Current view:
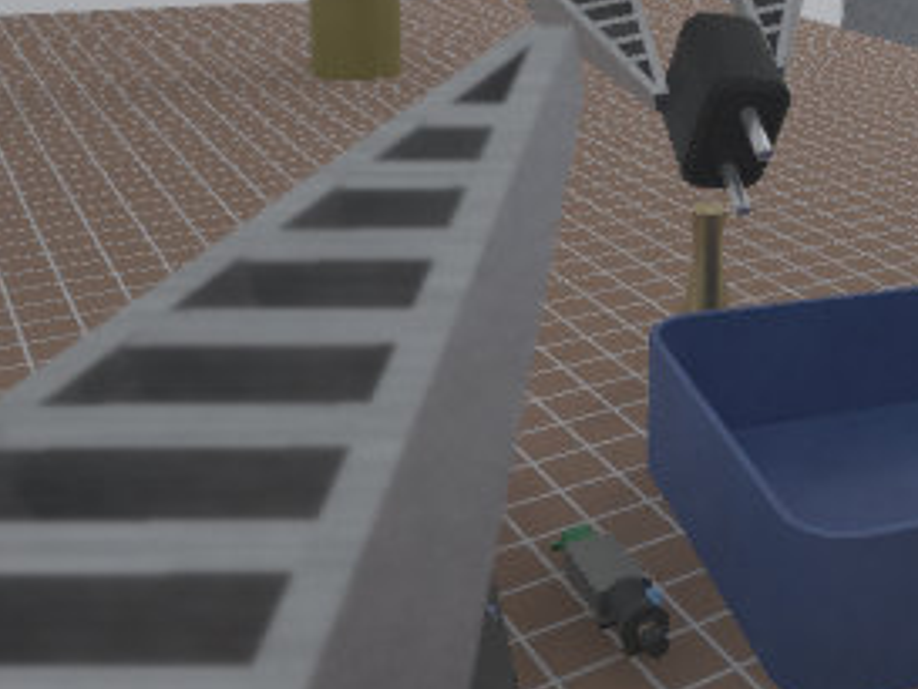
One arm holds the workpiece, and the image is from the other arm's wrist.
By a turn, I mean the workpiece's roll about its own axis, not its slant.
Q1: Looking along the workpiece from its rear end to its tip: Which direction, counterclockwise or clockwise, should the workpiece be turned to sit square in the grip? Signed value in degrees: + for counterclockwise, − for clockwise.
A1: -22

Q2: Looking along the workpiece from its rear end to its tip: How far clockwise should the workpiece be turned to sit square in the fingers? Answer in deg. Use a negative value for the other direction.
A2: 22
